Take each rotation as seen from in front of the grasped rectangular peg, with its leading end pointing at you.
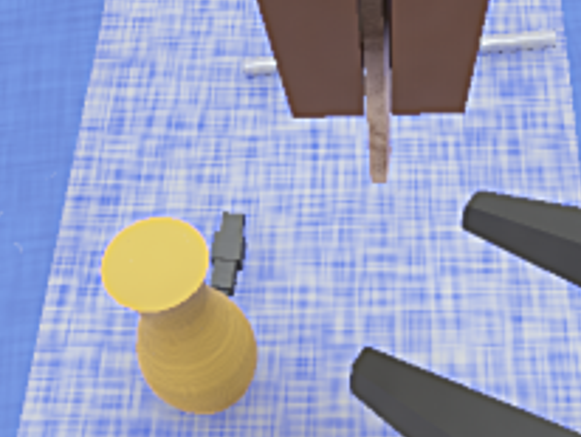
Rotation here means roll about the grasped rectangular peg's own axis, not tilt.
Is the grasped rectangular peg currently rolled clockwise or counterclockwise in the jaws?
Counterclockwise
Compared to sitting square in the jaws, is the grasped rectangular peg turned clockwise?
No
